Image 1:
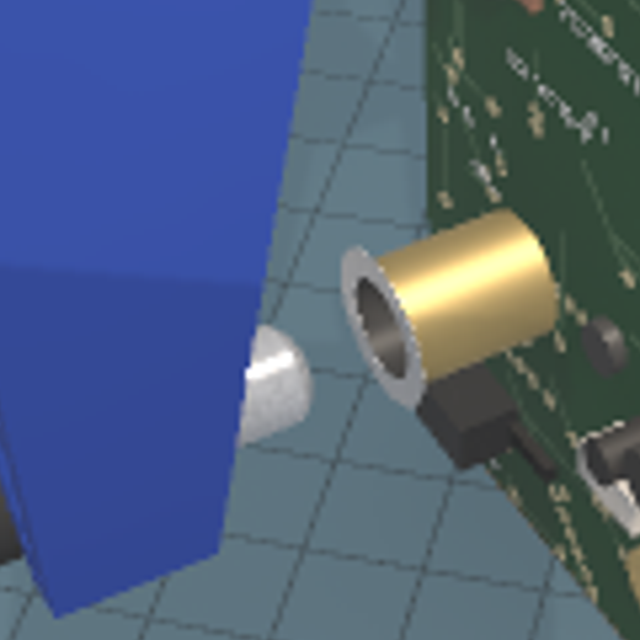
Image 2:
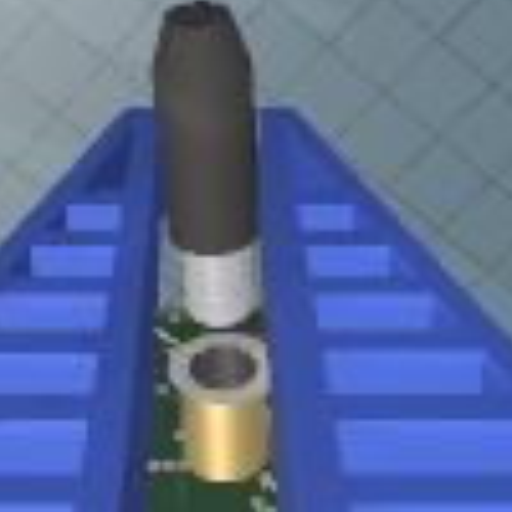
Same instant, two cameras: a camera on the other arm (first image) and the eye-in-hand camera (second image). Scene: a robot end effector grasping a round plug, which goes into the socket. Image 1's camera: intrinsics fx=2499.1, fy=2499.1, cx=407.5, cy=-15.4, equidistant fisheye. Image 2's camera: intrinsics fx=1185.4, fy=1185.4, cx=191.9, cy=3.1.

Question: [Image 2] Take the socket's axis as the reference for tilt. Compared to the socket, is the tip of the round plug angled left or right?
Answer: Right.

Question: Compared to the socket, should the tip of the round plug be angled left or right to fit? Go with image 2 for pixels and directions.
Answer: Left.

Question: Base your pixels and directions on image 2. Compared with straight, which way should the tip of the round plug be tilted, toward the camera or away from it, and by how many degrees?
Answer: Toward the camera, 2°
